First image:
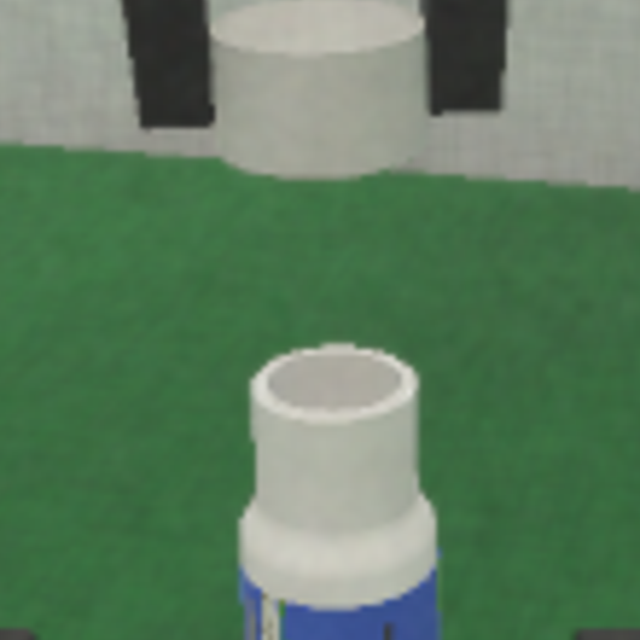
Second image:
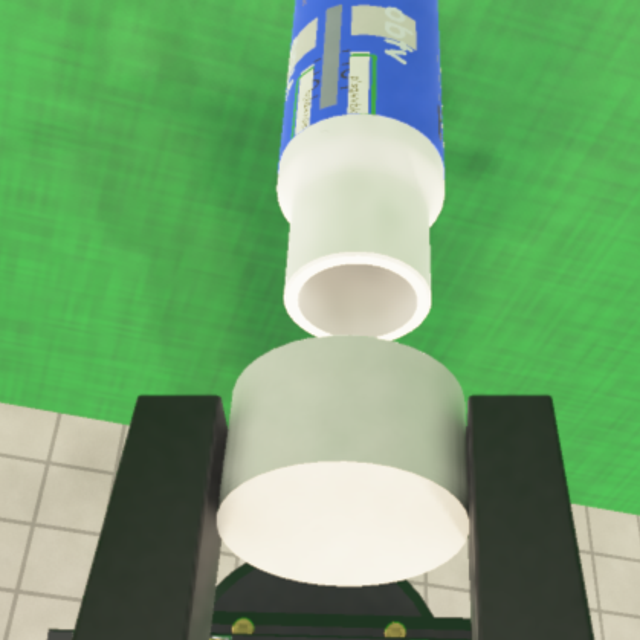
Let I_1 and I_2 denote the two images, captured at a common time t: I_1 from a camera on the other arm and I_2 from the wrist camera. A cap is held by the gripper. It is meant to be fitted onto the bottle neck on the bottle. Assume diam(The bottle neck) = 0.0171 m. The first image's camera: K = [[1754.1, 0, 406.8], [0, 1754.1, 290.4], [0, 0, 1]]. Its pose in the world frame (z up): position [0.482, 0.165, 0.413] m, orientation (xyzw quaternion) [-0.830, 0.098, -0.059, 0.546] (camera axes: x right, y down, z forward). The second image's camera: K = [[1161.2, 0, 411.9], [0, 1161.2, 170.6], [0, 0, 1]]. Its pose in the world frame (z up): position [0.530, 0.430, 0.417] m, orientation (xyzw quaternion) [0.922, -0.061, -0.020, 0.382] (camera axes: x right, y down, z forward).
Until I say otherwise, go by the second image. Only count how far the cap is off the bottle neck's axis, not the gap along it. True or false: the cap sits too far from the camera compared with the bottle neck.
False
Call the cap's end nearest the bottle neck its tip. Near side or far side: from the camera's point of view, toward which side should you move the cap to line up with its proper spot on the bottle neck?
Far side
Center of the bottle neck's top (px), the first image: [334, 380]
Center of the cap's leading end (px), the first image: [322, 145]
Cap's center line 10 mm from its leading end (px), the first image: [318, 52]
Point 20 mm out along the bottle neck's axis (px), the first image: [328, 199]
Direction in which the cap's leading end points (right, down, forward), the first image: [0.02, 0.92, 0.40]
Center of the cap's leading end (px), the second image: [349, 403]
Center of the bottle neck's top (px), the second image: [357, 302]
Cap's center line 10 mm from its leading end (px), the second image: [344, 497]
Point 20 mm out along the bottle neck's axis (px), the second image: [353, 453]
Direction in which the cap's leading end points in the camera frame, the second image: [0.00, -0.71, 0.71]
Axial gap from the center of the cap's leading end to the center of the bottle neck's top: 21.7 mm
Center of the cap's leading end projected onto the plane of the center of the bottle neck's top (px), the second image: [354, 234]
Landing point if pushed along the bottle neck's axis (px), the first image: [328, 333]
